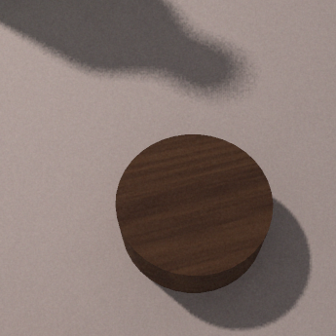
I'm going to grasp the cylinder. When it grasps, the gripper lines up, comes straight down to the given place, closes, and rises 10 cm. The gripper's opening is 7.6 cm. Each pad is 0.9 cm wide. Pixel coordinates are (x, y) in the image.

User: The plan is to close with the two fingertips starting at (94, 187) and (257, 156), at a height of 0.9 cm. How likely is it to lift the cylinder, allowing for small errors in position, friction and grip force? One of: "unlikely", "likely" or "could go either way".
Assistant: could go either way
